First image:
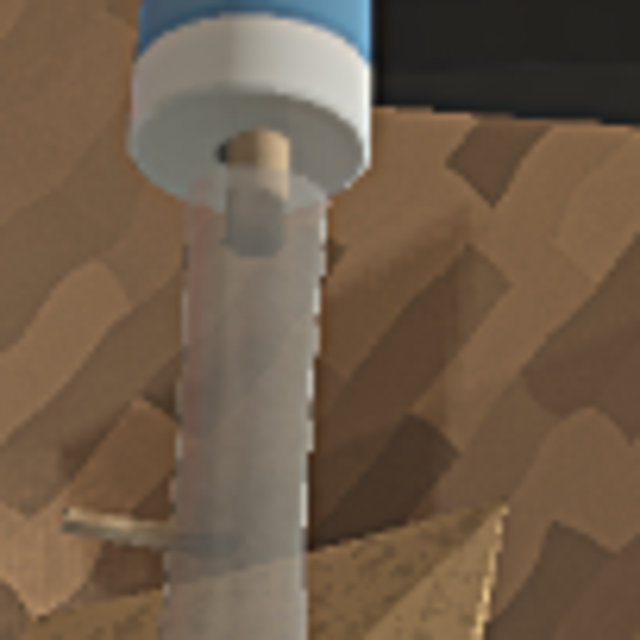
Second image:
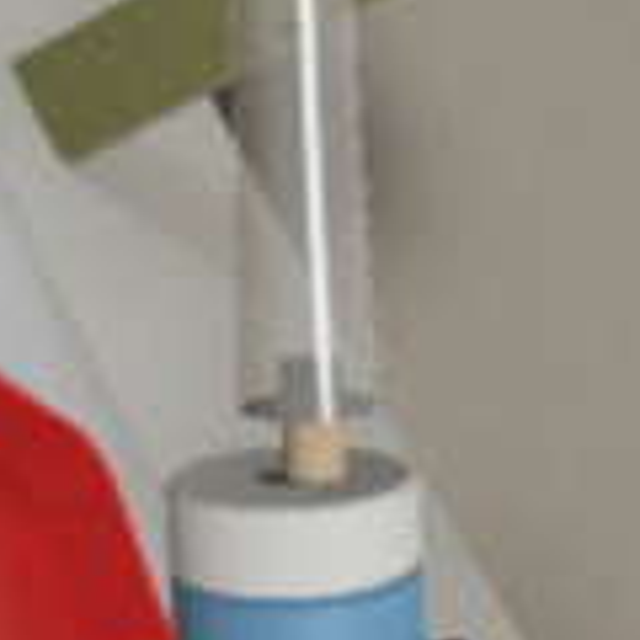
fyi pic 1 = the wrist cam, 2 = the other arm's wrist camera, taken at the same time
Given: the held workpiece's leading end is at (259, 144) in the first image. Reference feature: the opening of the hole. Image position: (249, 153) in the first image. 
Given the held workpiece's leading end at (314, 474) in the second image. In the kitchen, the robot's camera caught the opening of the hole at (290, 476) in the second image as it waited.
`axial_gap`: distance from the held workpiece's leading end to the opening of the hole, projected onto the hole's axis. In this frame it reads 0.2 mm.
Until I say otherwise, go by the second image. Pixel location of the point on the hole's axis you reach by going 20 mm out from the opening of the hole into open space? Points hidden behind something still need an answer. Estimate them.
(274, 172)
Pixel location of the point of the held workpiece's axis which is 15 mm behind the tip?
(303, 247)
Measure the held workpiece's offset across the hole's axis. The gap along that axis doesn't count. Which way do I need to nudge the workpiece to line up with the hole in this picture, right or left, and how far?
Left, 2 mm
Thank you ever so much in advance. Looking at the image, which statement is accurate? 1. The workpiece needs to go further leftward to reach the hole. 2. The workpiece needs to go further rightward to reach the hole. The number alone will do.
1
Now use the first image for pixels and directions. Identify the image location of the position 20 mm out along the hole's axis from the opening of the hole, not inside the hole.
(235, 423)
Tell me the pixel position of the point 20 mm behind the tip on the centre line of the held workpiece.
(244, 415)
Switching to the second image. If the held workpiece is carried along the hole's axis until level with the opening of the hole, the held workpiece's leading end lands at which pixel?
(314, 476)
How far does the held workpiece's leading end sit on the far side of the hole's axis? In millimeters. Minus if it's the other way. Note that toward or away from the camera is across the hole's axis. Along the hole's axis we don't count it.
0
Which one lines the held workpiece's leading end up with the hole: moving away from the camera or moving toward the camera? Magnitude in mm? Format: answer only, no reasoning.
0 mm
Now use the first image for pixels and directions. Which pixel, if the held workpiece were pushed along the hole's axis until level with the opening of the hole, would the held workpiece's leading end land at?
(259, 142)
